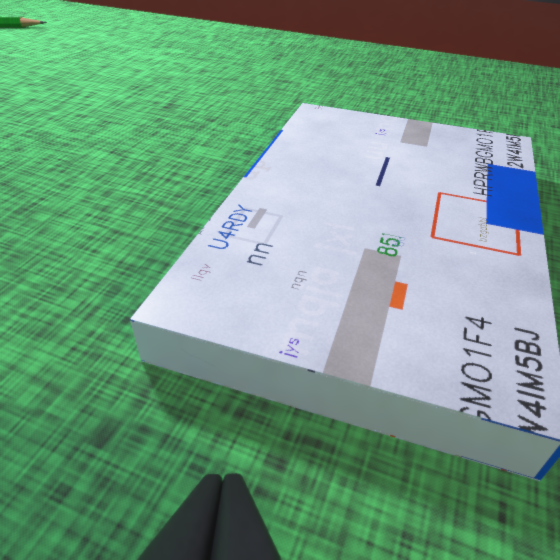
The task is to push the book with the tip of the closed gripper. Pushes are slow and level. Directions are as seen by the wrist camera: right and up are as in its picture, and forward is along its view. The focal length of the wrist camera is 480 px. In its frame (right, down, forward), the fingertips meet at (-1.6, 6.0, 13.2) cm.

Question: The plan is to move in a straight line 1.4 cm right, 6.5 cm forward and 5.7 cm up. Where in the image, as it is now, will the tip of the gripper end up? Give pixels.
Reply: (275, 286)

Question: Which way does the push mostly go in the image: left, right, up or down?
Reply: up

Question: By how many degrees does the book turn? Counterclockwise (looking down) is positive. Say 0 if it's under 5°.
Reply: -10
